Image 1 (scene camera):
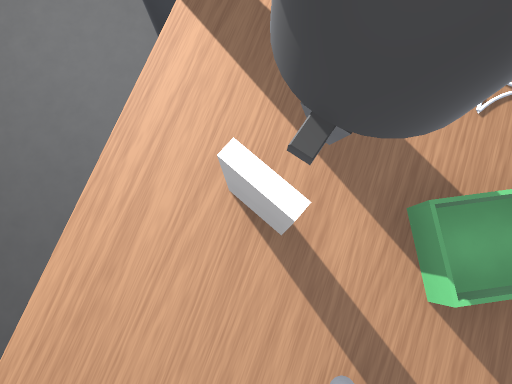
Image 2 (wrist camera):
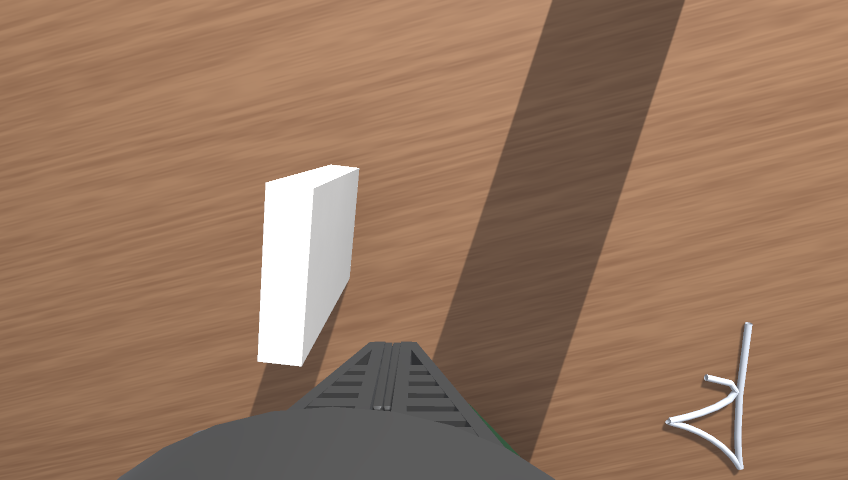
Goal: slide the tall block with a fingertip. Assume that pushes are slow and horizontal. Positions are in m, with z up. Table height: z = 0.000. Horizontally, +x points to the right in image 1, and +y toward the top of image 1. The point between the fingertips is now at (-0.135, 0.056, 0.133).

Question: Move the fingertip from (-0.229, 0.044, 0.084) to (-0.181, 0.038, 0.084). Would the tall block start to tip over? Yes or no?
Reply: Yes
